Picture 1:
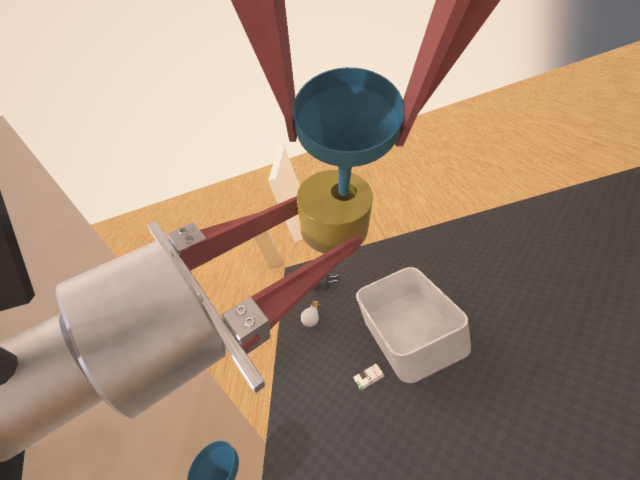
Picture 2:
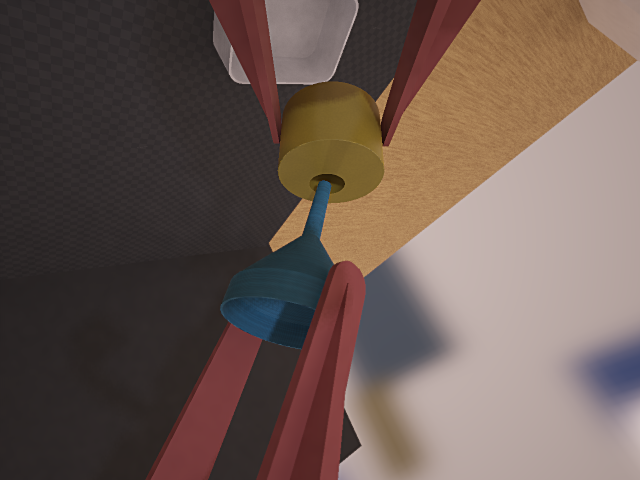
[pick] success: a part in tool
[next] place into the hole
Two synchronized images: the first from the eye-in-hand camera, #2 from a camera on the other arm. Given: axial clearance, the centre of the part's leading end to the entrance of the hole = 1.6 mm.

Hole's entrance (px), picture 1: (343, 191)
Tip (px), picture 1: (343, 191)
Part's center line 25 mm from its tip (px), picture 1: (344, 168)
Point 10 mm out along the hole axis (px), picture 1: (344, 179)
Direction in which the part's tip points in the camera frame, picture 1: [0.04, 0.38, 0.93]
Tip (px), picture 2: (324, 185)
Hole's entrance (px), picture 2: (327, 184)
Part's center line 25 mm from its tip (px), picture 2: (314, 225)
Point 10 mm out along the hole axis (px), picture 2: (326, 202)
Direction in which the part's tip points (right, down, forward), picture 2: [0.20, -0.81, 0.56]
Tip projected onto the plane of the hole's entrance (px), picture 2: (324, 182)
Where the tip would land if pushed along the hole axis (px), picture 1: (343, 193)
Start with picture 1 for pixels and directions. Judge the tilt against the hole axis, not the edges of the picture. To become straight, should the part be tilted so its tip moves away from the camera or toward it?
It should be tilted so its tip moves toward the camera.
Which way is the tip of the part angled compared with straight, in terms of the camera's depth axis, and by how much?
Away from the camera, 15°
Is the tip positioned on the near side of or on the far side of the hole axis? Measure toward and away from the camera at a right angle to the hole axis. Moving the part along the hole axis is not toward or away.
Near side
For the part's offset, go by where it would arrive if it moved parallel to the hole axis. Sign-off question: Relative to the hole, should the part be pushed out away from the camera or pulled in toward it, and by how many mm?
Out away from the camera, 1.7 mm
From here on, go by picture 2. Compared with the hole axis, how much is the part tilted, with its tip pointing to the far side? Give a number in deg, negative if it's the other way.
11
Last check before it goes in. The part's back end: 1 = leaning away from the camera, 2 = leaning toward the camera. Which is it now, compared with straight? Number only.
2
